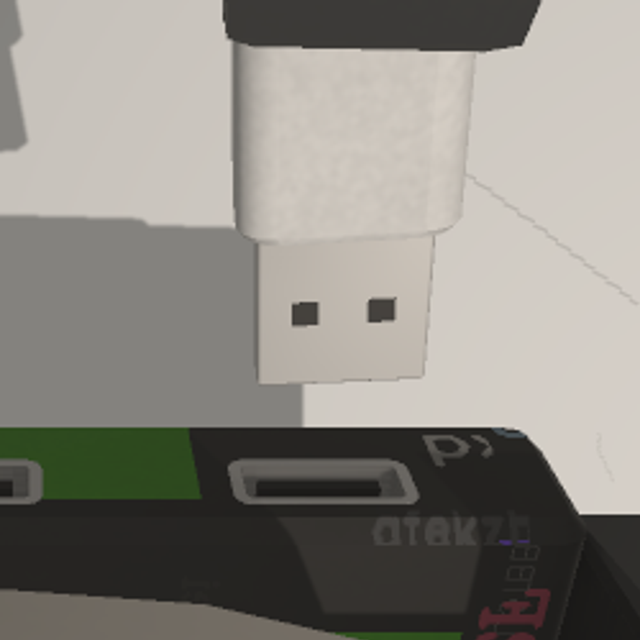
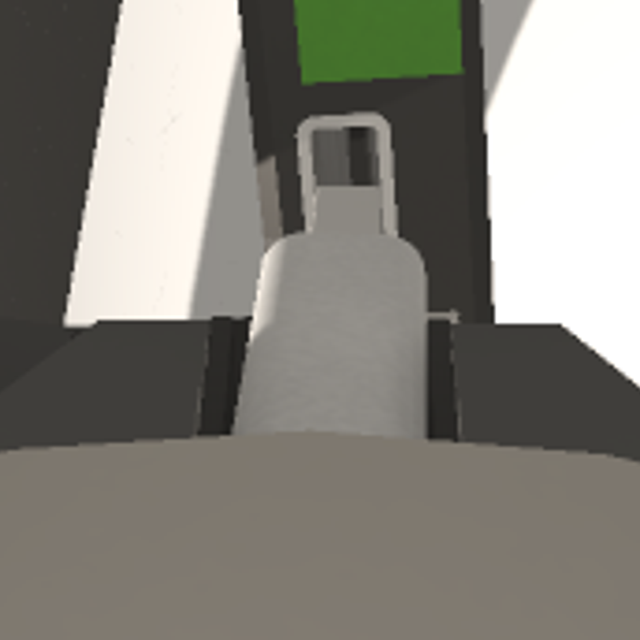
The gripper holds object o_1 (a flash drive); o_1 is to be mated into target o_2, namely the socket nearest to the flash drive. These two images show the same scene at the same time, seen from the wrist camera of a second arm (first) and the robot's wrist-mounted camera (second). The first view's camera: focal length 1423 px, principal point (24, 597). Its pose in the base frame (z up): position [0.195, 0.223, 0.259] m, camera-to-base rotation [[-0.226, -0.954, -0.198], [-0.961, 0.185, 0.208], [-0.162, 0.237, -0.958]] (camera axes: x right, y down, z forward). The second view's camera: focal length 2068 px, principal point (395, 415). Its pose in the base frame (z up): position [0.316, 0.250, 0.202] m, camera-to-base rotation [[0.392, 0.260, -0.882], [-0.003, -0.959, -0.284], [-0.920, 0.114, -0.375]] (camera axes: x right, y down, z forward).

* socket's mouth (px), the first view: (321, 481)
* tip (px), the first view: (337, 369)
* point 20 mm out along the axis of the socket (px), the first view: (356, 235)
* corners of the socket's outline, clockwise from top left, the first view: (239, 466), (394, 466), (407, 498), (247, 498)
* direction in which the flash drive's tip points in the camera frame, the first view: [0.10, 0.80, 0.59]
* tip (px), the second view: (348, 266)
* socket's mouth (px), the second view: (349, 204)
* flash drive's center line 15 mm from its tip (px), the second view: (341, 359)
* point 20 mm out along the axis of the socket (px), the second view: (348, 341)
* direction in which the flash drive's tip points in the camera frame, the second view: [0.01, -0.45, 0.89]
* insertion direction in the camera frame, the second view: [-0.02, -0.53, 0.85]
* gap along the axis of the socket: 9.7 mm
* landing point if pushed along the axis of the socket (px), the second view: (349, 204)
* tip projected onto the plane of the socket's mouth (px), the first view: (321, 482)
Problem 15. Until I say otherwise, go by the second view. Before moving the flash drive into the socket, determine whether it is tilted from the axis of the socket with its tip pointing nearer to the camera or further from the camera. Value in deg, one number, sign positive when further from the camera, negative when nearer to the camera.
5
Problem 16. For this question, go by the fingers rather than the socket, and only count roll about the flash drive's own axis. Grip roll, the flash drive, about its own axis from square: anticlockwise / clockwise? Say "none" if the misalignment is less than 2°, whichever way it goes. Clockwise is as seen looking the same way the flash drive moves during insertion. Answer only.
none
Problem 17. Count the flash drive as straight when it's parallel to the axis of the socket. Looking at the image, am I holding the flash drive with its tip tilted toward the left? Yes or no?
No
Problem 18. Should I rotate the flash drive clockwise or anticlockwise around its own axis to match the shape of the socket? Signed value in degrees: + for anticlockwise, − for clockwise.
5
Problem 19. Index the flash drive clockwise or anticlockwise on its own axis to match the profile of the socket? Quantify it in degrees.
5° anticlockwise
